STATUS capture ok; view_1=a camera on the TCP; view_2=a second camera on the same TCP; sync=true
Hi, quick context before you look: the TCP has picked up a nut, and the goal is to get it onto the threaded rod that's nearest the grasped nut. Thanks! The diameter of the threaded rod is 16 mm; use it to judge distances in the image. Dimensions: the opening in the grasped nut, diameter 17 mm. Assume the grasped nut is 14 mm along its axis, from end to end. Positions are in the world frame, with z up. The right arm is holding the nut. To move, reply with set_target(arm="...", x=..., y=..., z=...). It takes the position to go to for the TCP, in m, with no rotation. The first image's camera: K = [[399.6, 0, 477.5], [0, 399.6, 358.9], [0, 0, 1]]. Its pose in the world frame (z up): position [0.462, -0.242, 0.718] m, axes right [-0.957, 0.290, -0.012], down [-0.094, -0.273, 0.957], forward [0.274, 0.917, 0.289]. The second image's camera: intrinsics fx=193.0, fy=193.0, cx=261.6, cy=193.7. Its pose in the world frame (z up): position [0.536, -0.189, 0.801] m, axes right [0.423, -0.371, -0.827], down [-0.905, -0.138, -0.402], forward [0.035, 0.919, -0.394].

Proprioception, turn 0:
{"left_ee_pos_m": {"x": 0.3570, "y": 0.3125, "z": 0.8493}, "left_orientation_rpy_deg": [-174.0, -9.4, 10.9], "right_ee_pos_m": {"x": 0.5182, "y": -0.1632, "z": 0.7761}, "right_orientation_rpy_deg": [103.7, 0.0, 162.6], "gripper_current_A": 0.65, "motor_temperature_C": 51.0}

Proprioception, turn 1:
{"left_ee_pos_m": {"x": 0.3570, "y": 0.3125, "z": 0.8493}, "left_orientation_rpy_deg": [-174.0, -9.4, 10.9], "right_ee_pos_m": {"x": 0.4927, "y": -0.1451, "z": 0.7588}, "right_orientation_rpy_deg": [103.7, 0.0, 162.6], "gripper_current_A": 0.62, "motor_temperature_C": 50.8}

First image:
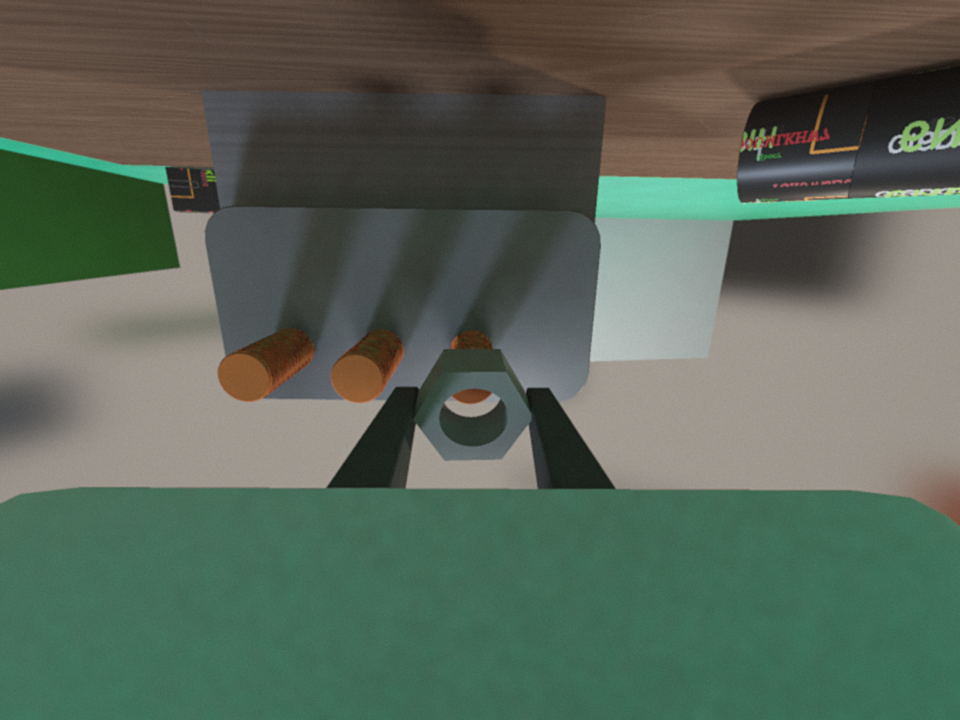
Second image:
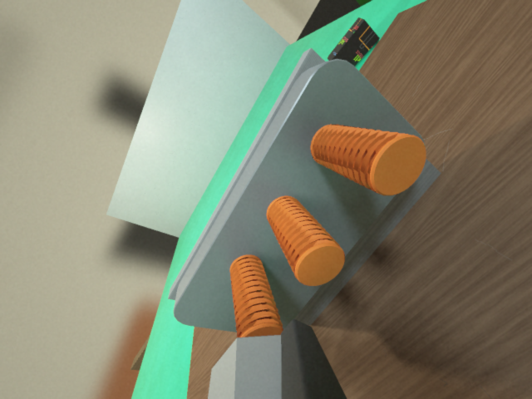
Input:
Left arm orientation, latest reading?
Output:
[-174.0, -9.4, 10.9]
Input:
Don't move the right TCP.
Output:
set_target(arm="right", x=0.4927, y=-0.1451, z=0.7588)
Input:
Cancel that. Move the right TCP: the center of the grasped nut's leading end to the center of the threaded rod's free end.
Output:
set_target(arm="right", x=0.4949, y=-0.1397, z=0.7578)
